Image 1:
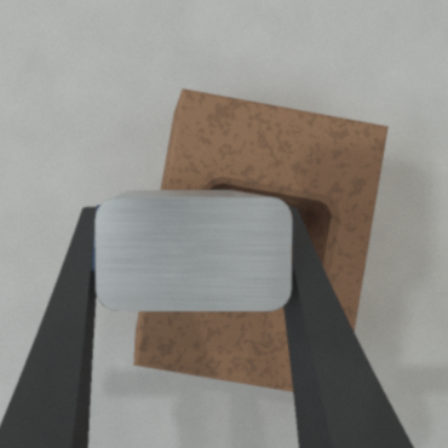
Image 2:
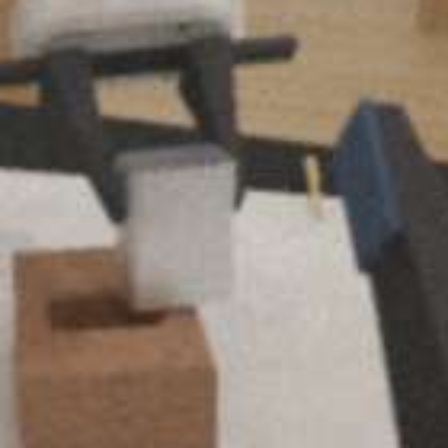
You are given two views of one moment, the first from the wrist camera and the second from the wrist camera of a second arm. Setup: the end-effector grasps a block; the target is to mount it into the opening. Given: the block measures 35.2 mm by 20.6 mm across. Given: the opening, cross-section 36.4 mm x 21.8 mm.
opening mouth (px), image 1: (266, 230)
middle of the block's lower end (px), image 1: (181, 227)
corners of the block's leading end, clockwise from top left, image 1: (116, 190), (245, 190), (244, 264), (117, 264)
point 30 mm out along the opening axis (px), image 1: (301, 237)
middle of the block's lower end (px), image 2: (174, 291)
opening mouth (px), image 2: (103, 308)
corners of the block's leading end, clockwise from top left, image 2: (115, 284), (213, 272), (237, 299), (133, 312)
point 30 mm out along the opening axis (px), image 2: (99, 226)
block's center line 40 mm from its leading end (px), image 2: (174, 179)
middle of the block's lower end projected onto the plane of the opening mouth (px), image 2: (175, 298)
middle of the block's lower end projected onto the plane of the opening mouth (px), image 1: (180, 227)
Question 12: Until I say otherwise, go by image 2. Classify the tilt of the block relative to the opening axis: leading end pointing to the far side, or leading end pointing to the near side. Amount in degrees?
near side, 3°
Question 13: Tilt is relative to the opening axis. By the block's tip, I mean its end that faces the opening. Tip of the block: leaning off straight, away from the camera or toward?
Toward
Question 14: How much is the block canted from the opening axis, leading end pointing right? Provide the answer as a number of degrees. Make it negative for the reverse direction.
-1
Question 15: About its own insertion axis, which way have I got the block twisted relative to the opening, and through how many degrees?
Counterclockwise, through 10 degrees.
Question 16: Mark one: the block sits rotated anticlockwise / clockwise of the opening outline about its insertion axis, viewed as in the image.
anticlockwise
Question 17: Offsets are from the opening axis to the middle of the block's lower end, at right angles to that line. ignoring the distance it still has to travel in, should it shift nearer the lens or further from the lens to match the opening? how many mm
nearer the lens, 6.0 mm
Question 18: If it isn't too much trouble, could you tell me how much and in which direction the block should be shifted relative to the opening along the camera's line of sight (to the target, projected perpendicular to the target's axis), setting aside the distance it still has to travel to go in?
6.0 mm toward the camera
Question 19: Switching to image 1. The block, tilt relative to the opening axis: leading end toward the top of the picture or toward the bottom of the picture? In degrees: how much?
up, 3°
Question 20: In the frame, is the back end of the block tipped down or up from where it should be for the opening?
down
